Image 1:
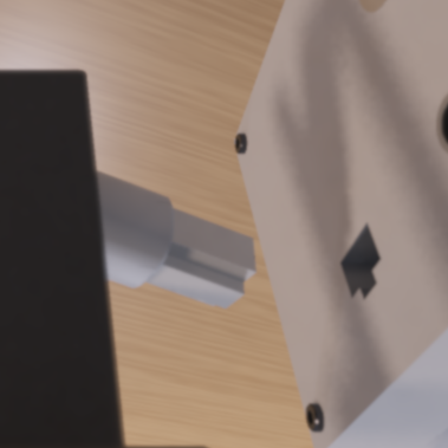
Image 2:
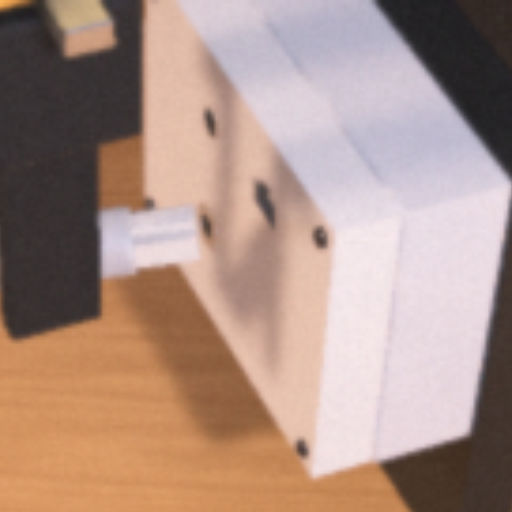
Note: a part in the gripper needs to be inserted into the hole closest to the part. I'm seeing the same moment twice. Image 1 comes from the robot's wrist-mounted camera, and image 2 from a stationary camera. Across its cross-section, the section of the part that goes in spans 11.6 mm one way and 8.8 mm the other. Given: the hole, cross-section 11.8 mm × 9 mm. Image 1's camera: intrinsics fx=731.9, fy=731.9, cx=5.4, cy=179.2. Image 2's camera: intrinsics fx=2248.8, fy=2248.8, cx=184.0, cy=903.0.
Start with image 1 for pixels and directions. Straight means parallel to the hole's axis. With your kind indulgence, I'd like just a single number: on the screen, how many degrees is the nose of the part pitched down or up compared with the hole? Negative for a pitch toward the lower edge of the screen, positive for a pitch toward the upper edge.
-18°
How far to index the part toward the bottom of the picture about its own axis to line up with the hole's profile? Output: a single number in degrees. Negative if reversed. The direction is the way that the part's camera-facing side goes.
1
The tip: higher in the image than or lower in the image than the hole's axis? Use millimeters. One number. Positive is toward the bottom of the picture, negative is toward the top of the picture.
1.9
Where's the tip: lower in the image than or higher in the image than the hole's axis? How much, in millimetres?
1.9 mm lower
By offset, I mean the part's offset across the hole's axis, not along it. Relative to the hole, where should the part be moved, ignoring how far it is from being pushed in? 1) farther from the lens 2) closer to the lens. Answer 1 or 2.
2
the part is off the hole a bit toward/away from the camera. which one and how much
away, 2.8 mm
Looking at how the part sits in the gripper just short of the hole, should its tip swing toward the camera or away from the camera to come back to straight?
Its tip should swing 13° toward the camera.
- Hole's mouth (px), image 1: (359, 261)
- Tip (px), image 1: (234, 273)
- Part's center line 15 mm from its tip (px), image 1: (151, 242)
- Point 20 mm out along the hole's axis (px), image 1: (232, 261)
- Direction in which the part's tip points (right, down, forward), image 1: [0.92, 0.34, 0.18]
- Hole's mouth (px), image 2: (264, 203)
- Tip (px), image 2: (196, 231)
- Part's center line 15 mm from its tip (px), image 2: (132, 240)
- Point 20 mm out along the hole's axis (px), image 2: (186, 224)
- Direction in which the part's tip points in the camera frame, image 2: [0.99, -0.11, -0.09]
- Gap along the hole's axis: 19.0 mm
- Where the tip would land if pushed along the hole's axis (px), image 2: (270, 211)
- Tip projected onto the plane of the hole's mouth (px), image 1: (351, 273)
